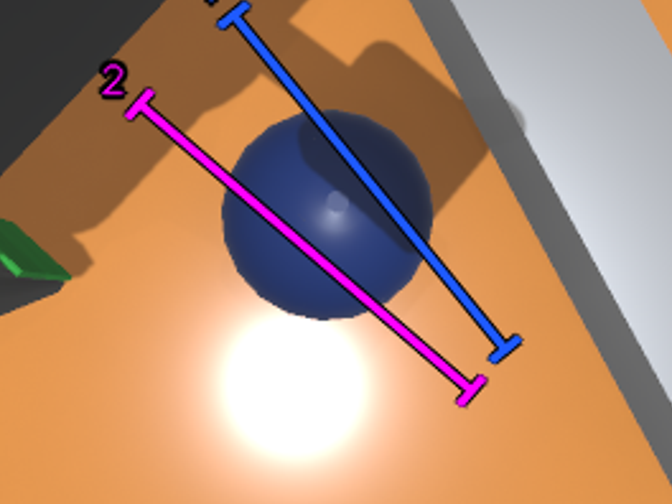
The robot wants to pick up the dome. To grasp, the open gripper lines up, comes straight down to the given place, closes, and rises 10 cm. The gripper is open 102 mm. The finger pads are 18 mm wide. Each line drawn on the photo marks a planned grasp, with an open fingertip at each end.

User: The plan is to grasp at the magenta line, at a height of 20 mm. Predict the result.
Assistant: It slips out of the fingers as they lift.
